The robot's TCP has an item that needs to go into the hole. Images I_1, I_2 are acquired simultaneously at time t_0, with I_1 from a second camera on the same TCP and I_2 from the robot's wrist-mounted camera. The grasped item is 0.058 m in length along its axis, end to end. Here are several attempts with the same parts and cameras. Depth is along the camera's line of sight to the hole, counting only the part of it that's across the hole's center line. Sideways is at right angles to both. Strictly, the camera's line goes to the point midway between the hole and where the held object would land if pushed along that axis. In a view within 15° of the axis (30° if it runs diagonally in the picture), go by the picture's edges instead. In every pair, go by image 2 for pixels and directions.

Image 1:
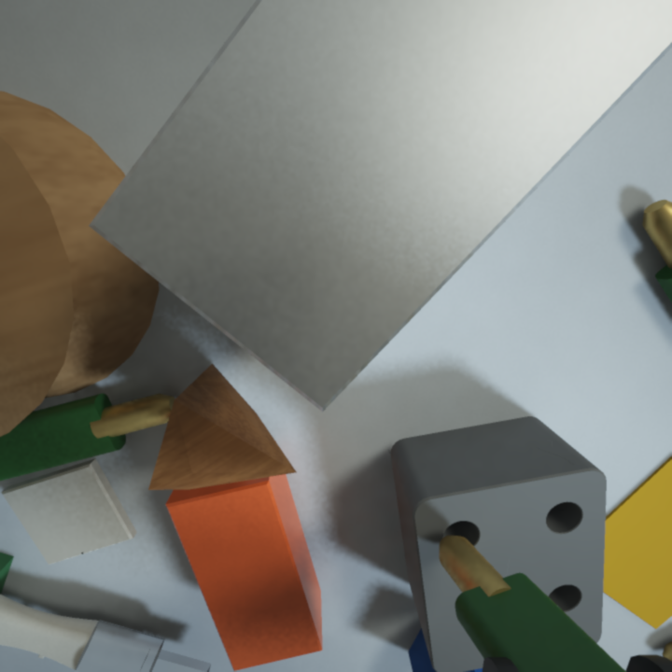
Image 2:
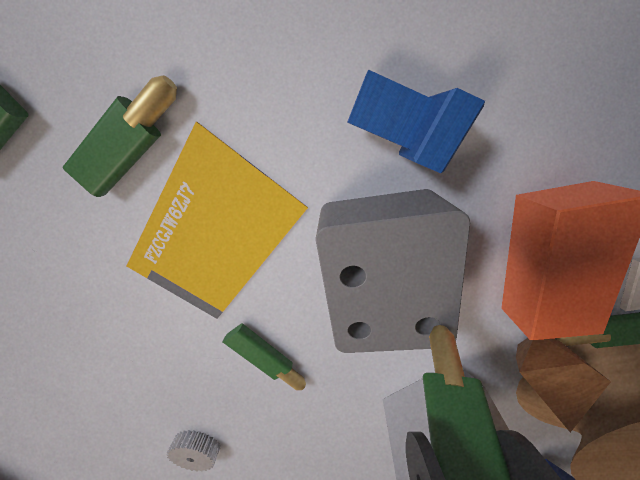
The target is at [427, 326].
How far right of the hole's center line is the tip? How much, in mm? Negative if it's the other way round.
3.6

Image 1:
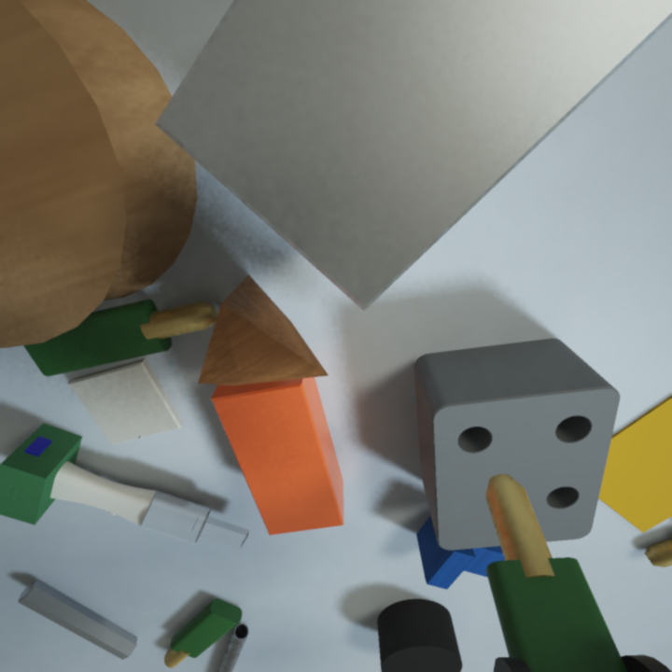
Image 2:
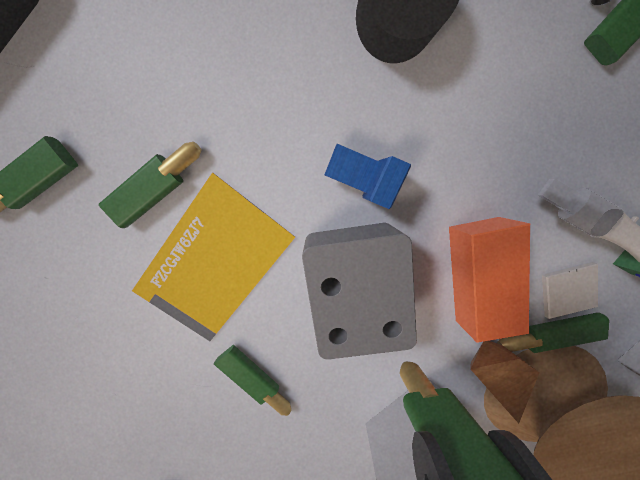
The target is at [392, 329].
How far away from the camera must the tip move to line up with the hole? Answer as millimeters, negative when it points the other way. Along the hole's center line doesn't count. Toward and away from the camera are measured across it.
-4.2

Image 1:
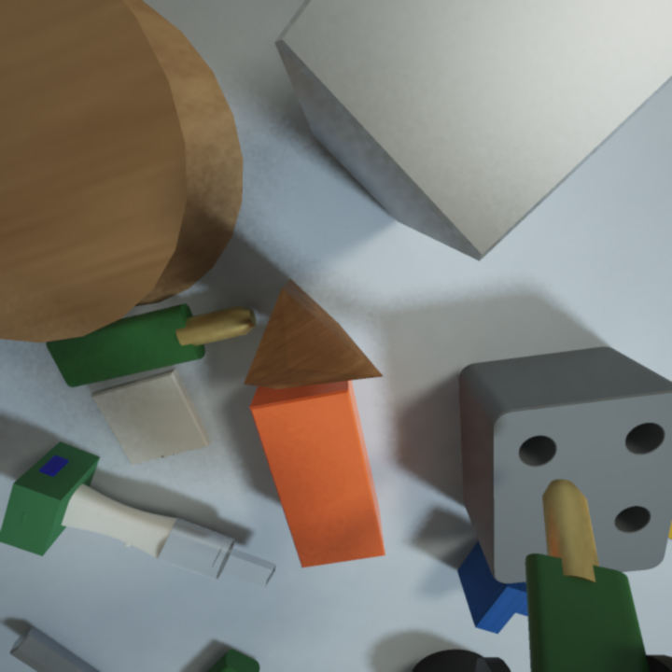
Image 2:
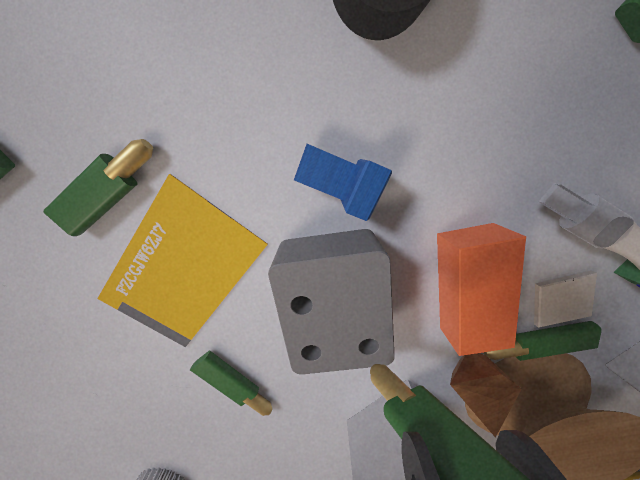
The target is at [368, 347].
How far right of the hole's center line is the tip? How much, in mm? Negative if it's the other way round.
0.3
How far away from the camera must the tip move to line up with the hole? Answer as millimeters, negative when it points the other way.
0.2

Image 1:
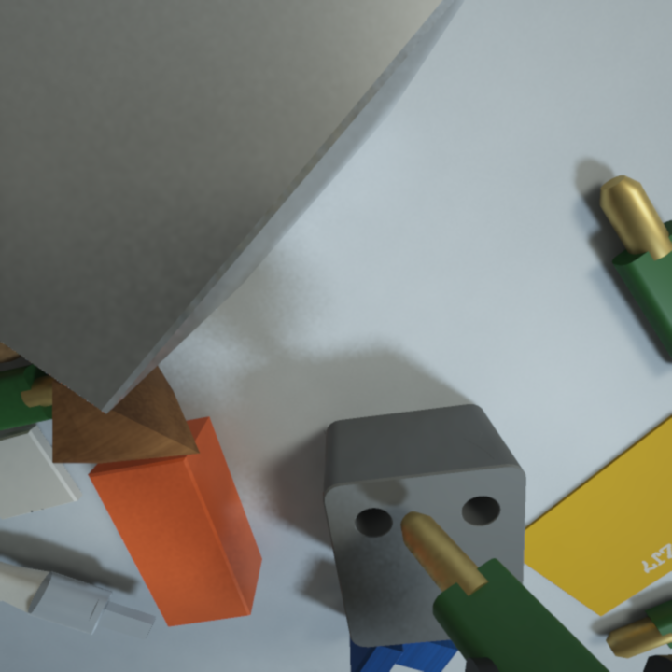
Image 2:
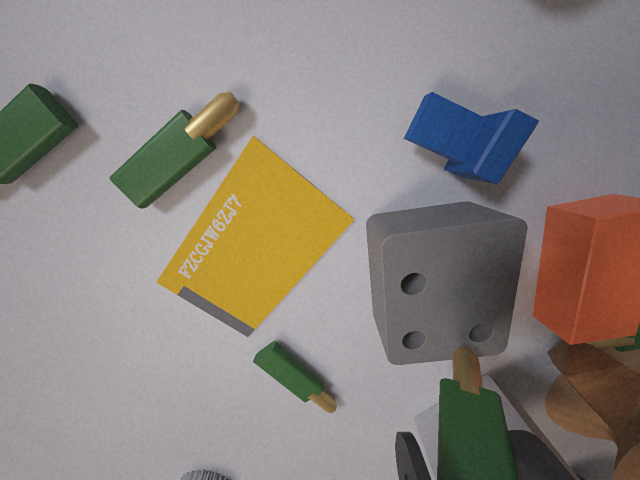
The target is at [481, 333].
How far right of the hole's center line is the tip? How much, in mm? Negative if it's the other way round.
-9.3

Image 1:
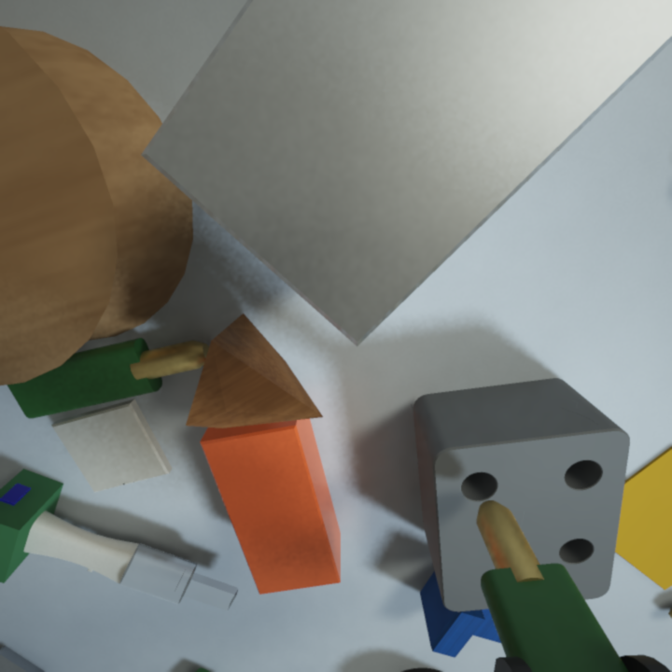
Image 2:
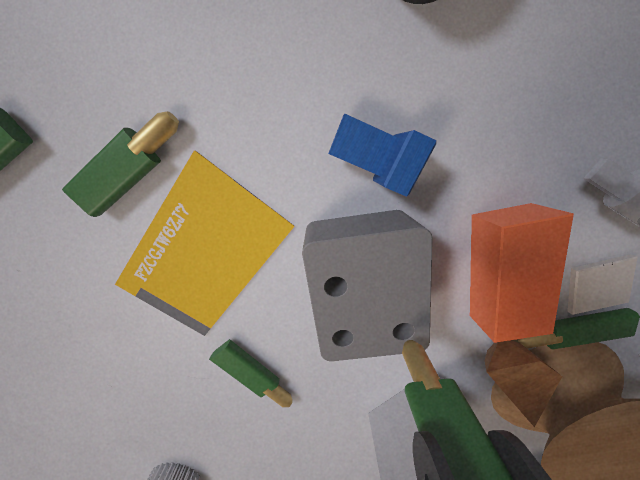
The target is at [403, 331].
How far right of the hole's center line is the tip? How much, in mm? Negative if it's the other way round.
0.0
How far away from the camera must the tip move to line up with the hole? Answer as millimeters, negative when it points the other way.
0.0
